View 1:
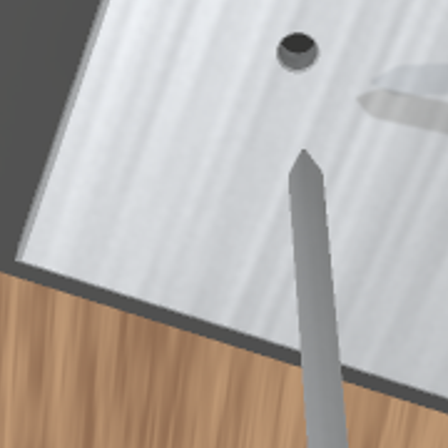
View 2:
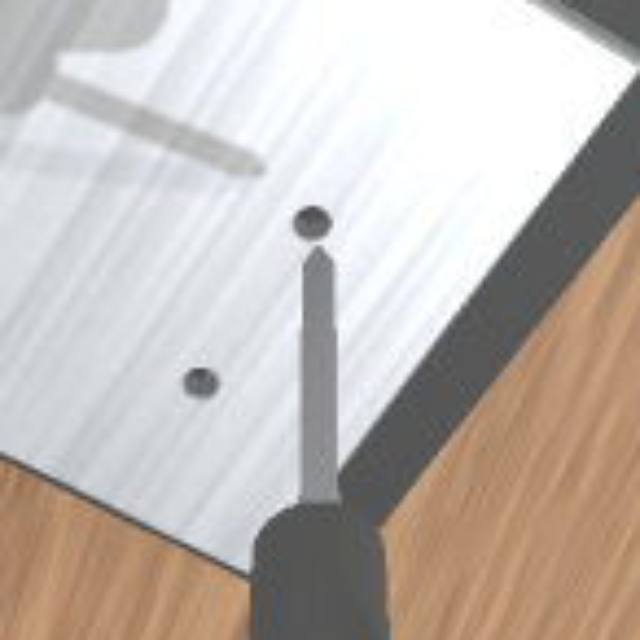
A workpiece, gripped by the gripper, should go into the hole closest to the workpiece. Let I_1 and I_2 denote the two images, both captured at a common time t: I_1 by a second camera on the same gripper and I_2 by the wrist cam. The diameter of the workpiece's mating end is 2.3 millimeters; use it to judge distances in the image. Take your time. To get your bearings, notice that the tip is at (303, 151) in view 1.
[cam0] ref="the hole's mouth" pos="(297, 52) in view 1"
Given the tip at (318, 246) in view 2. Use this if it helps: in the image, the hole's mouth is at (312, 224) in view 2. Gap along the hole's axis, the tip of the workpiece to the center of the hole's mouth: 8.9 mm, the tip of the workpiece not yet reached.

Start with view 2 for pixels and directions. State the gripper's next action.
Swing the workpiece's back end 3° to the far side, pivoting on its tip. Move the workpiece 2.8 mm to the far side. Then slide it straight in.
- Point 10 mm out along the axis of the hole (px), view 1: (297, 119)
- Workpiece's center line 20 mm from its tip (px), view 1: (317, 318)
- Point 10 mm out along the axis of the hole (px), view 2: (316, 290)
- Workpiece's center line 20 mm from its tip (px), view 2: (318, 380)
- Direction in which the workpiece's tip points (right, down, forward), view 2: [0.04, -0.55, 0.84]
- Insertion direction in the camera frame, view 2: [0.01, -0.59, 0.81]
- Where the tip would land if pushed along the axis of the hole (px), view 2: (315, 188)
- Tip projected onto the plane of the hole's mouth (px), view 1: (303, 91)
